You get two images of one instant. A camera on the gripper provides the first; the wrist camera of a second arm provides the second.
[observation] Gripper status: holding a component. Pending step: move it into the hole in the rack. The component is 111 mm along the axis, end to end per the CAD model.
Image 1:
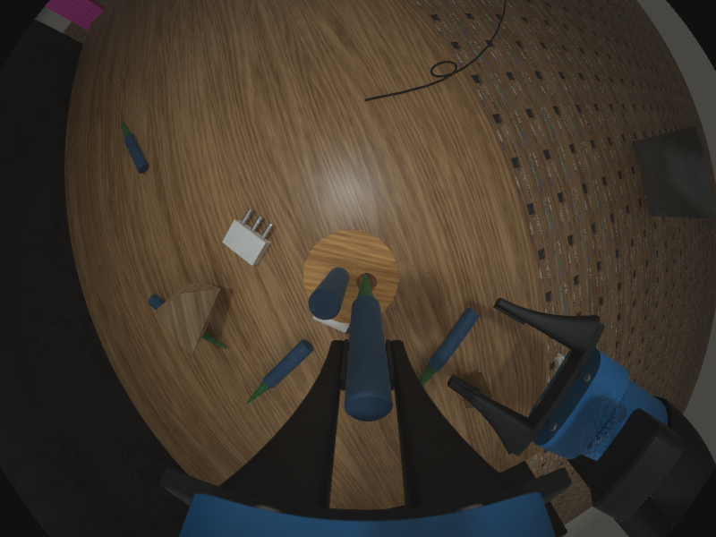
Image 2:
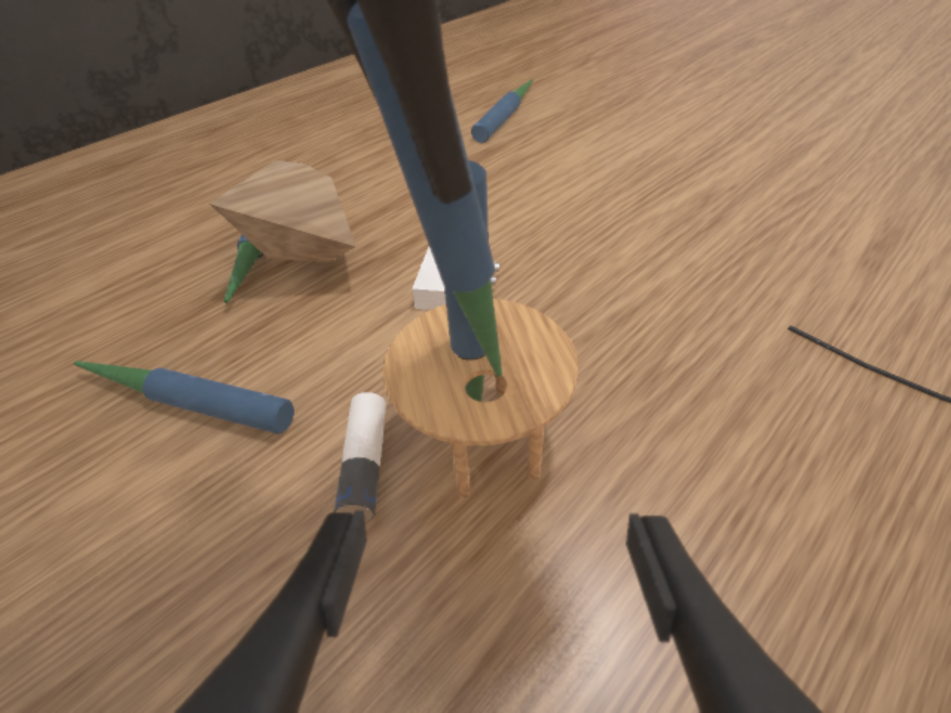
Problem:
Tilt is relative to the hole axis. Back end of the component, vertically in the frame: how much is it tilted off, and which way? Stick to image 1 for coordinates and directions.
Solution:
11°, down
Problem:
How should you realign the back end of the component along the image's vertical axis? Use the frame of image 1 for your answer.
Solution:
Tilt it up
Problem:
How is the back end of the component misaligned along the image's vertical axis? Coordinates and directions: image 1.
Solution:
Tilted down
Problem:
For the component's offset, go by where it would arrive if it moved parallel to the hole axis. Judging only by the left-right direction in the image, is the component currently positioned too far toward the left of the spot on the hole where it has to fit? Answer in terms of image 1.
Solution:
Yes
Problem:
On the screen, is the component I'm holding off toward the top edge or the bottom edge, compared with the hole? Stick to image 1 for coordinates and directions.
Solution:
top
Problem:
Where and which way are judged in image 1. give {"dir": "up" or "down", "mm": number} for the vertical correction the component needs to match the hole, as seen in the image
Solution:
{"dir": "down", "mm": 5.5}
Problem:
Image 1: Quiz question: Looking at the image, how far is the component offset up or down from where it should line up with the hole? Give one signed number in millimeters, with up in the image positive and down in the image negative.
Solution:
+5.5 mm
